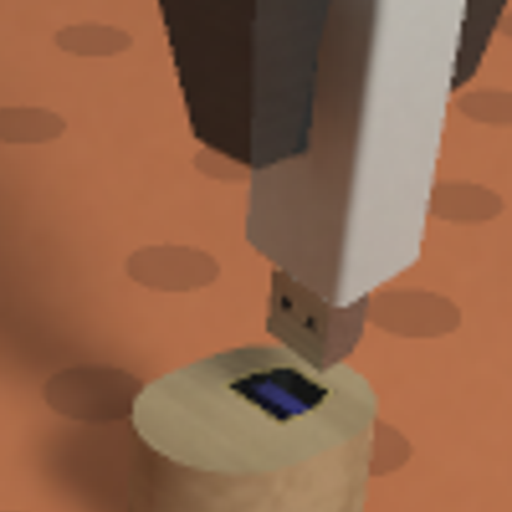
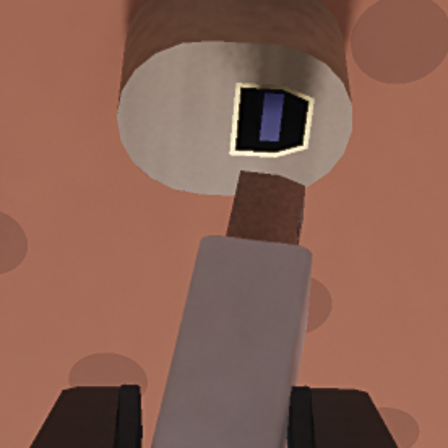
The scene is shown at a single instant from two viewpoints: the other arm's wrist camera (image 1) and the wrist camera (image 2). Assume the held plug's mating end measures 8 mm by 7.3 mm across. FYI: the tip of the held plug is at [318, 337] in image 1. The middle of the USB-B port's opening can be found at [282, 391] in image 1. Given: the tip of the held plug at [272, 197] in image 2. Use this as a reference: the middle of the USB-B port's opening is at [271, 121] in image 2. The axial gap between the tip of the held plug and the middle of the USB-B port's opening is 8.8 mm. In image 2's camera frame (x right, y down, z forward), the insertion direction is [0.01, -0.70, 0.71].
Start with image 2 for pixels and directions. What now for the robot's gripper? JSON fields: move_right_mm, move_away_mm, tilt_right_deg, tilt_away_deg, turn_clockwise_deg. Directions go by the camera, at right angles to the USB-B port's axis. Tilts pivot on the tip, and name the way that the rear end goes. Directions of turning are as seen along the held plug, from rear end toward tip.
{"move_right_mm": 0.3, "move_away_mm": -4.3, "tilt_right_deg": 10, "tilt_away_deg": -10, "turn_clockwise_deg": 4}
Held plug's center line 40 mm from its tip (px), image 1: [364, 14]
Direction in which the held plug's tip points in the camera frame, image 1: [-0.04, 0.61, 0.79]
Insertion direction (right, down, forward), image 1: [-0.04, 0.79, 0.62]
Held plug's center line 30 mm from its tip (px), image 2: [228, 417]
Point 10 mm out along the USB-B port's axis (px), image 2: [274, 172]
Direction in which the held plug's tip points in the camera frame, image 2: [0.18, -0.81, 0.56]
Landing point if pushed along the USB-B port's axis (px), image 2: [270, 152]
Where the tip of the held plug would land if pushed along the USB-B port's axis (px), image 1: [311, 409]
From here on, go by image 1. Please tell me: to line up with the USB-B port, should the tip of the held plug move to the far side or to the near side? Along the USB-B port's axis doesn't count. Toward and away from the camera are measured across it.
Far side
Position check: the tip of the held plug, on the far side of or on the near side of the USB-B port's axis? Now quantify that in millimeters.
Near side, 3 mm
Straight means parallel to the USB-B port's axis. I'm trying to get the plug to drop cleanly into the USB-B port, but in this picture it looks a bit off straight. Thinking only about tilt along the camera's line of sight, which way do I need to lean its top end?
Away from the camera
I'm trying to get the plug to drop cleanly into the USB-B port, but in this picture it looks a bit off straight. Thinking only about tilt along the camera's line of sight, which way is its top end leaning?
Toward the camera
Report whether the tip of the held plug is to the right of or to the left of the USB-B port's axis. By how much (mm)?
Right, 3 mm
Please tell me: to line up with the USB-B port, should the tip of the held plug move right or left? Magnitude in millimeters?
Left, 3 mm
